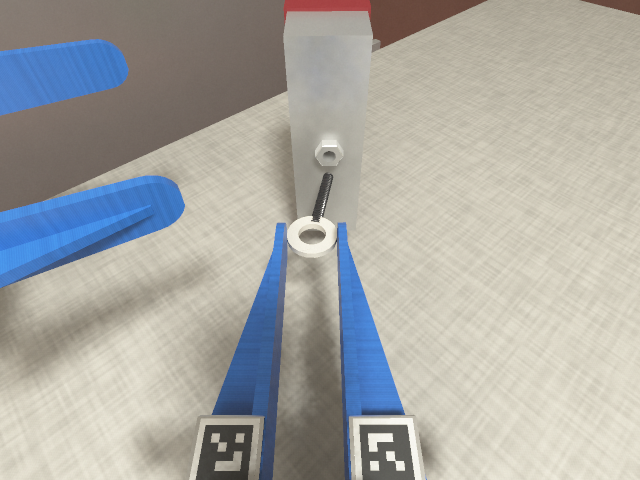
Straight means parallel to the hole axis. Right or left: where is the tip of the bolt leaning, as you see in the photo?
right
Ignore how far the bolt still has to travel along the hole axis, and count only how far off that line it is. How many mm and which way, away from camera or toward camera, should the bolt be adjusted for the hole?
9 mm toward the camera.
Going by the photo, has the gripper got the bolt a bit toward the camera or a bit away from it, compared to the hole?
A bit away from the camera, 9 mm.
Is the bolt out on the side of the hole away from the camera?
Yes
